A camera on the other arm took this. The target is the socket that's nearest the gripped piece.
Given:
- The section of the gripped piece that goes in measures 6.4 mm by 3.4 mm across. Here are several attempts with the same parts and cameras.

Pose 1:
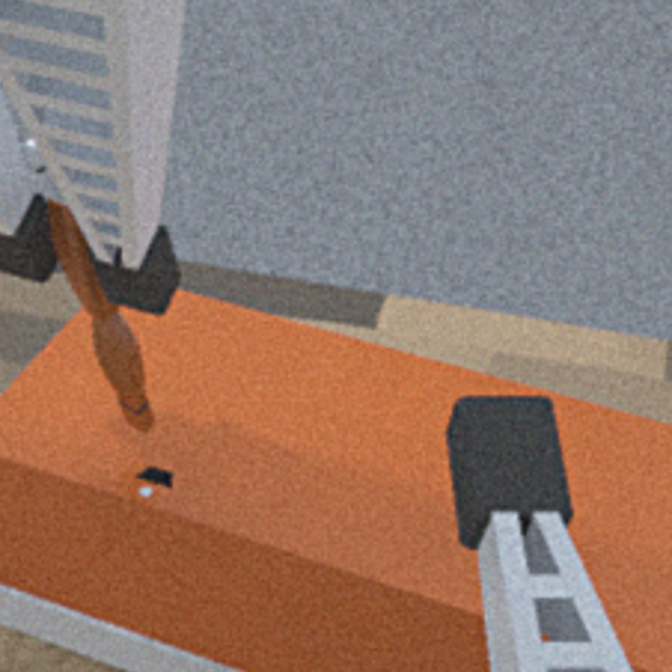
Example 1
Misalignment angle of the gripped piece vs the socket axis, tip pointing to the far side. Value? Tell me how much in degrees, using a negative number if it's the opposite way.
-2
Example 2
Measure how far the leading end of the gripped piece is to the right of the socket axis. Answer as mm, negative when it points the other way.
-3.0
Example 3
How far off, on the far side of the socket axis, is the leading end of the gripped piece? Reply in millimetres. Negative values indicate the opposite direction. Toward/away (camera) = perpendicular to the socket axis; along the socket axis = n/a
7.4
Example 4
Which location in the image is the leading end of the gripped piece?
[142, 424]
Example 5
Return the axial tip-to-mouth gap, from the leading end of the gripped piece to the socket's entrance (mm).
5.8 mm

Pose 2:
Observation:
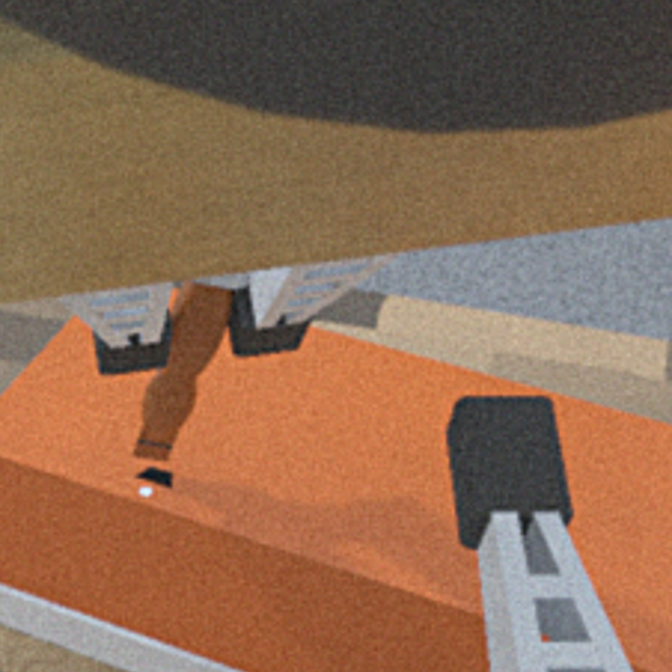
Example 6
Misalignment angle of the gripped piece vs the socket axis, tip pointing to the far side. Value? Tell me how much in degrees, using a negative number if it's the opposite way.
16
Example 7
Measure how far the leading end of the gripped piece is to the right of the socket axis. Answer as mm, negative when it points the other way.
-1.5
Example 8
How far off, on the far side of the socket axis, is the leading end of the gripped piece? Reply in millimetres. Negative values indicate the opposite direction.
-1.9
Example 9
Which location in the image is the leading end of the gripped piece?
[150, 451]
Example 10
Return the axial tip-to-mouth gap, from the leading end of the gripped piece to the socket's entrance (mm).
7.2 mm

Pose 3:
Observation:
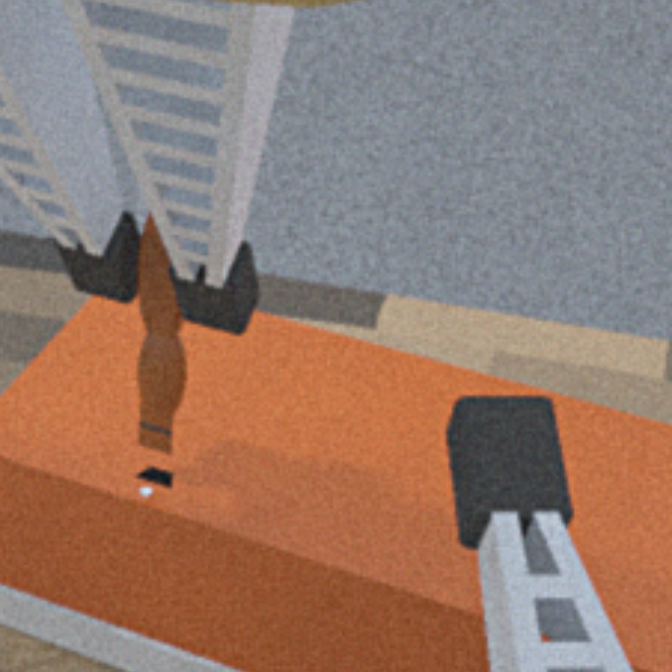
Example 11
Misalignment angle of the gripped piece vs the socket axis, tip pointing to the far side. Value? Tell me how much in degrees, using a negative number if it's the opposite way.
0
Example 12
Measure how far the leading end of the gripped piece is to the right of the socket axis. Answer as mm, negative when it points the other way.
0.0
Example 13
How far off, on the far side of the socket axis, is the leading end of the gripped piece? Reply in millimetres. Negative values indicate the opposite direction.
0.0
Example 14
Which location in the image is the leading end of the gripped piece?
[158, 445]
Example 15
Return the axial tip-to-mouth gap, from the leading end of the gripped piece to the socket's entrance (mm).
7.2 mm

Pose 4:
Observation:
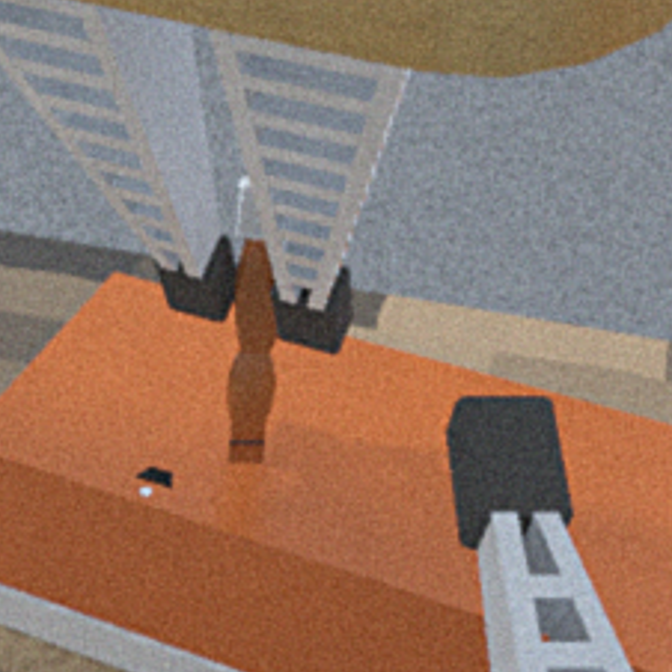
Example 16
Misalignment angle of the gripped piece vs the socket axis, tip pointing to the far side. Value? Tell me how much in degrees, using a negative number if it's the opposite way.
0
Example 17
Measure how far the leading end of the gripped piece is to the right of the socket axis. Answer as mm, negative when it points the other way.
15.5
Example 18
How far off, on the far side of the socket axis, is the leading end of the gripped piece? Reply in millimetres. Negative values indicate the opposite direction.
6.7
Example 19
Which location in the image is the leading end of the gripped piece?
[244, 457]
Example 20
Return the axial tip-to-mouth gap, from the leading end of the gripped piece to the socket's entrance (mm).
0.1 mm

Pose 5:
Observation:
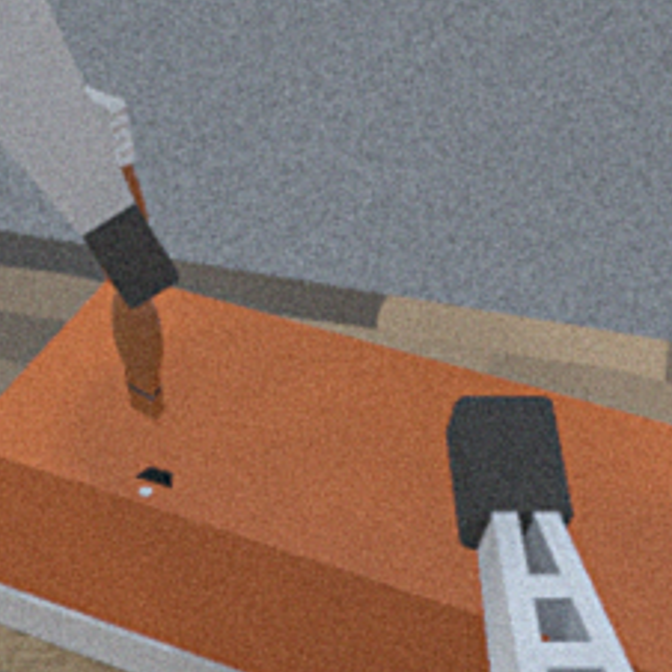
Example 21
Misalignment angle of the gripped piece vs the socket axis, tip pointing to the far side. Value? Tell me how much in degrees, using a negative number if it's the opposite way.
-1
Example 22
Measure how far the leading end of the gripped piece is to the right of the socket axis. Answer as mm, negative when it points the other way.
-1.6
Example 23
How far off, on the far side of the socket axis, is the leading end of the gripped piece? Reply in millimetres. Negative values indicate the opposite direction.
-4.0
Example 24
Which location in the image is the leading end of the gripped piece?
[151, 410]
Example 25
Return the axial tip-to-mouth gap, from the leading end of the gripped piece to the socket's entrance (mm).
18.2 mm

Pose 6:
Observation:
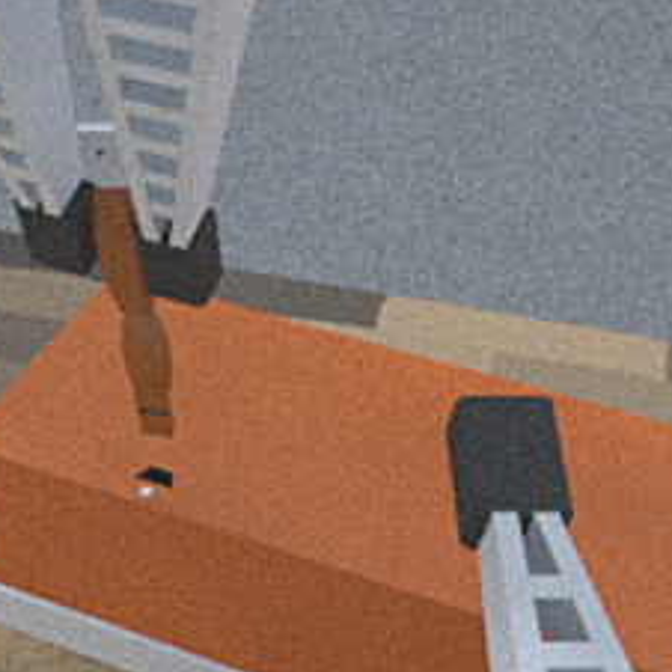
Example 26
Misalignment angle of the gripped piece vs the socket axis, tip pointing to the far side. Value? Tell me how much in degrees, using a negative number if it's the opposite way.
-5
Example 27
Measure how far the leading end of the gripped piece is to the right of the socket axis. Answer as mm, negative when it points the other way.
0.4
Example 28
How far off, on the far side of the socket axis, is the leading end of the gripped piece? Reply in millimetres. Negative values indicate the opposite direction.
1.3
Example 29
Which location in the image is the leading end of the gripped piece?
[161, 430]
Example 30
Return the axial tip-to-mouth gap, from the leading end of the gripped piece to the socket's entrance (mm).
9.5 mm

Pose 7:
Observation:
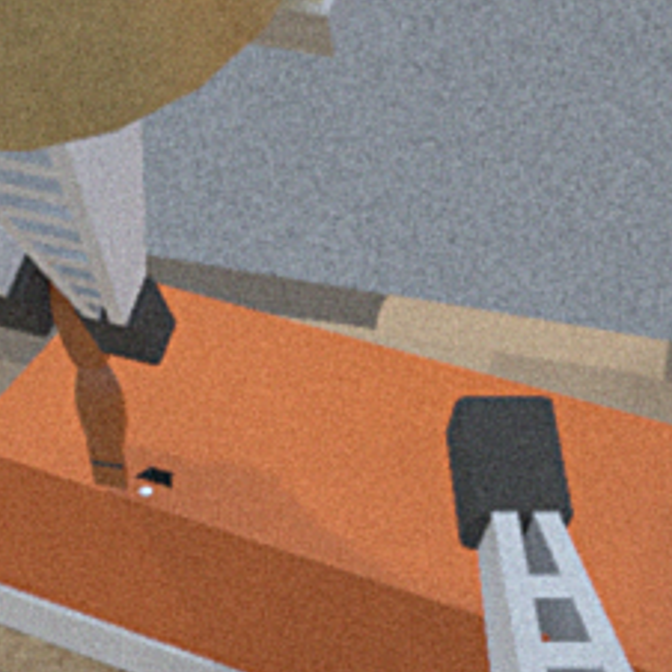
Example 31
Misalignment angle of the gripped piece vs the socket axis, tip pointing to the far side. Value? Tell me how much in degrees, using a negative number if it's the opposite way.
-4
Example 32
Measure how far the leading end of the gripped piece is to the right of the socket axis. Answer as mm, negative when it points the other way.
-7.5
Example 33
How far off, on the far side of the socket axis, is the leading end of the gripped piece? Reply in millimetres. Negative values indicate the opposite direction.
-4.8
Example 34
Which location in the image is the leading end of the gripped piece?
[115, 481]
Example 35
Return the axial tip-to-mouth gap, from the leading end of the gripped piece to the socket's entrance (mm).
2.7 mm

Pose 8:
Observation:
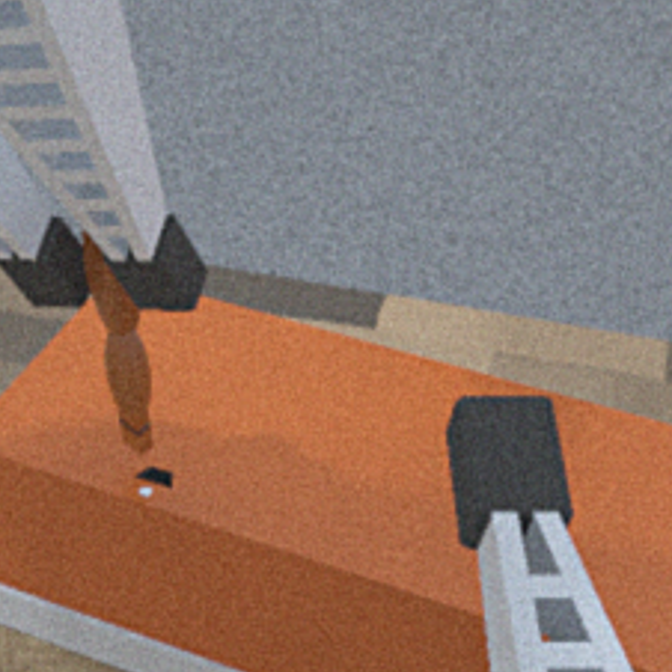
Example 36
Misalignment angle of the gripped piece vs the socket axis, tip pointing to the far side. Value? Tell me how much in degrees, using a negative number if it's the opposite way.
-4
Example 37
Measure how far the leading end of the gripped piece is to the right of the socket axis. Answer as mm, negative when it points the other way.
-3.4
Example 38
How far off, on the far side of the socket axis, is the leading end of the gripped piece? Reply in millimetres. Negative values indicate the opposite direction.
2.7
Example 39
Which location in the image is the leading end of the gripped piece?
[139, 445]
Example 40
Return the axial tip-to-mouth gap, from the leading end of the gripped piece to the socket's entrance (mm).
4.7 mm
